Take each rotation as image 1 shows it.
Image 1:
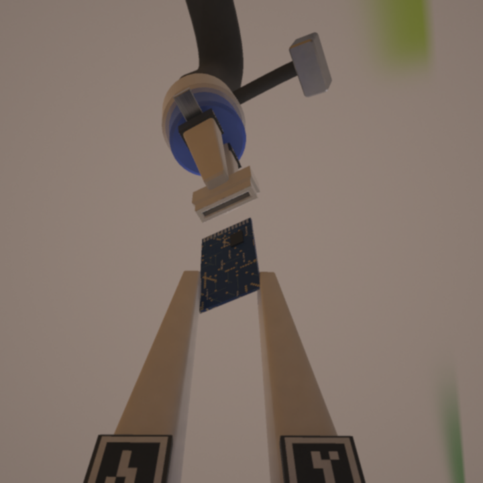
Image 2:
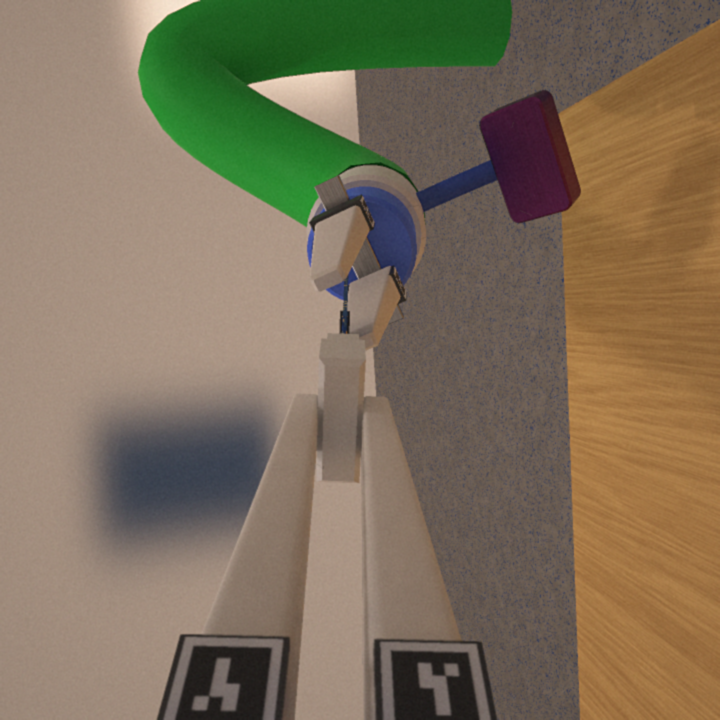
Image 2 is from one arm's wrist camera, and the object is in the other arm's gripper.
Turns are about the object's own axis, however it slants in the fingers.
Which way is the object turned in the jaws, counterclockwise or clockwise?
counterclockwise
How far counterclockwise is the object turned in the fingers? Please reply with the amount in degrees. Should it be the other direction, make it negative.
28
